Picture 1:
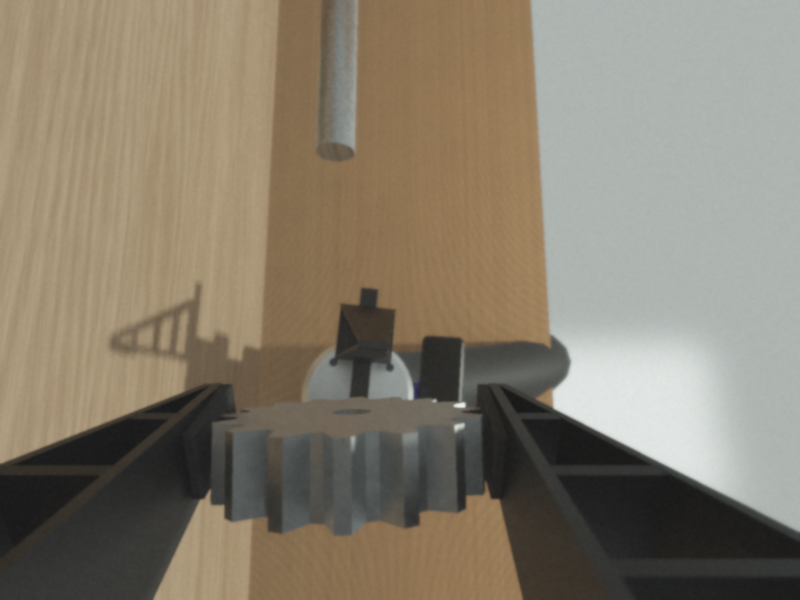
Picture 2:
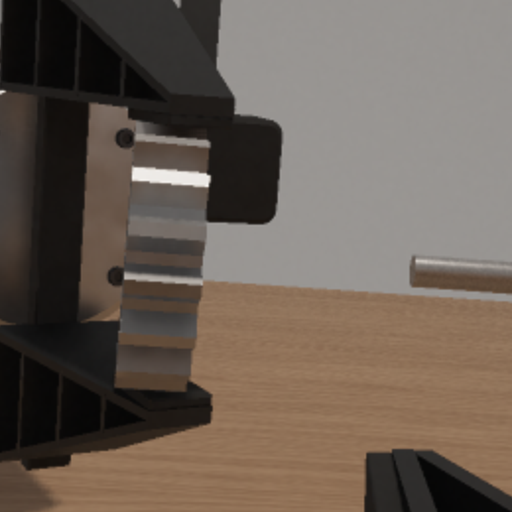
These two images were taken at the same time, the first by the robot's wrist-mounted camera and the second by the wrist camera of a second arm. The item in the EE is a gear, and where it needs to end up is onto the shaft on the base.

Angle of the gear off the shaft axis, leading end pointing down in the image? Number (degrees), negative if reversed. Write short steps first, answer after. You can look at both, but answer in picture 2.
Leading end at (194, 259)
10 mm back along its center line: (140, 254)
If it were straight, that would be at (140, 255)
The difference has a component of 0.3 px up in the image
At about 5.41 px/mm, that's 0.3 / 5.41 = 0.1 mm
Its rear end leans asin(0.1 / 10) = 1° that way, so its leading end points down in the image
Answer: 1
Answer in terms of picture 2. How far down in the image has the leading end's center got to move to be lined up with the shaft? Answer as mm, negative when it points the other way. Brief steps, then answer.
Leading end at (194, 259), shaft at (412, 270)
Gap along the axis ≈ 44.1 mm
Pushed straight on, it lands at (428, 276)
Its miss has a component of 4.4 px down in the image
Scale that way ≈ 5.1 px/mm
Offset = 4.4 / 5.1 = 0.9 mm
Answer: -0.9
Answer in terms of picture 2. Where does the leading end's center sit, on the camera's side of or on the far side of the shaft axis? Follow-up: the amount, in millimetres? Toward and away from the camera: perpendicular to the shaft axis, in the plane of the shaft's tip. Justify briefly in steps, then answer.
Picture 2: leading end at (194, 259), shaft at (412, 270)
Picture 1: leading end at (351, 411), shaft at (335, 152)
Let g be the gap along the axis, d the offset away from picture 2's camera, and s the offset downward in picture 2
s ≈ 0.9 mm
In picture 2 it looks 40.3 mm out along the axis: 0.98 g + 0.18 d = 40.3
In picture 1 it looks 46.6 mm out along the axis: 0.88 g - 0.45 d + 0.15 s = 46.6
Solving: g = 44.2 mm, d = -16.8 mm
Answer: 16.8 mm to the camera's side
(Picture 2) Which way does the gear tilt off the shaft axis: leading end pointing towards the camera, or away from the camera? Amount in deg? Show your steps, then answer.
If it were straight, the gear would be seen about 91° from end-on
It's seen about 86° from end-on
Its rear end leans 91 - 86 = 5° towards the camera, so its leading end points away from the camera
Answer: 5° away
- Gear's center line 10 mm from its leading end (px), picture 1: (352, 466)
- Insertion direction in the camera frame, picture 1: [0.00, -0.98, 0.18]
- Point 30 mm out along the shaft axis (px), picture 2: (265, 259)
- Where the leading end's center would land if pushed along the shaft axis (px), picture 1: (355, 192)
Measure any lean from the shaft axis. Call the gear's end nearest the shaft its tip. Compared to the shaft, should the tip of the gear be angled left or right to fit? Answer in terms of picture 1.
Right.
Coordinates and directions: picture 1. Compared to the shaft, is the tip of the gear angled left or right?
Left.
